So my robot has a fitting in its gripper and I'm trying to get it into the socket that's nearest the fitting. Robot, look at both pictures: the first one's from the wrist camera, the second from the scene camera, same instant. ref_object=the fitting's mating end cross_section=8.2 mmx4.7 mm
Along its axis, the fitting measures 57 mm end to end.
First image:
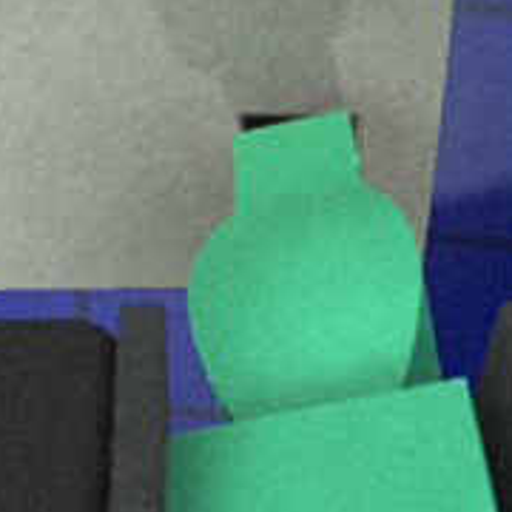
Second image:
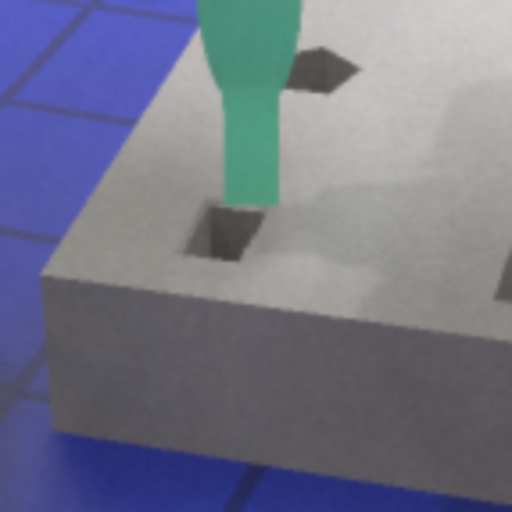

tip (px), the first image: (297, 148)
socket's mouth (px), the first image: (300, 147)
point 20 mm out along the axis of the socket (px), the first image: (326, 305)
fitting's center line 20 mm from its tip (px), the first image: (316, 318)
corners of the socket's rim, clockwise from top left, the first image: (244, 118), (358, 118), (353, 176), (243, 176)
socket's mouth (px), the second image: (223, 229)
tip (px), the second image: (252, 182)
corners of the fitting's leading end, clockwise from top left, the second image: (227, 161), (278, 160), (278, 205), (226, 205)
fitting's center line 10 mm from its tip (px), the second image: (251, 78)
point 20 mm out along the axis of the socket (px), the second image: (216, 24)
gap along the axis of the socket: 5 mm
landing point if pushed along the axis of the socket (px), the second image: (253, 229)
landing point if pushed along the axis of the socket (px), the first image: (292, 117)
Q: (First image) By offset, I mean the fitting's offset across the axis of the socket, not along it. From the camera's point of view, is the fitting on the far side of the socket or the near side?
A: The near side
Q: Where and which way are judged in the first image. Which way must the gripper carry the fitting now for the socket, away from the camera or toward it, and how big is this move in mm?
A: Away from the camera, 3 mm.
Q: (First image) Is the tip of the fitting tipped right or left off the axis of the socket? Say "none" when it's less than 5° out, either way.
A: none
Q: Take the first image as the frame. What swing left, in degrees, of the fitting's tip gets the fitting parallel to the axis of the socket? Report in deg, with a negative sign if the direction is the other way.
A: 2
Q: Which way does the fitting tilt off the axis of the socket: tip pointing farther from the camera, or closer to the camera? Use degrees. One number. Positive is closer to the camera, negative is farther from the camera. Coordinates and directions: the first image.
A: 0
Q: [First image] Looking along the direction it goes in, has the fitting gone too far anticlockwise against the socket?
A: Yes
